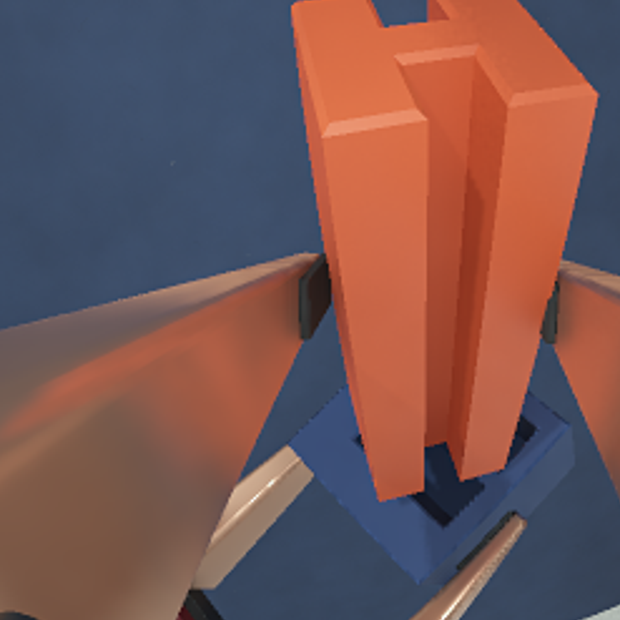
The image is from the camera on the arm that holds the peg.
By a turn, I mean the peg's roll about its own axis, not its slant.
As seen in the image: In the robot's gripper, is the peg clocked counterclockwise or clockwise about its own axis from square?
counterclockwise
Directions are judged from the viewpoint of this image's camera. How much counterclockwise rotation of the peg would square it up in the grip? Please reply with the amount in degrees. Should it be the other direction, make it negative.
-17
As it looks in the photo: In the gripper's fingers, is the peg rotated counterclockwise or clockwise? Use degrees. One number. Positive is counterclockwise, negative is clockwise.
17
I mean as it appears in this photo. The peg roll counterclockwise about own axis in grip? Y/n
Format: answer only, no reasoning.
yes
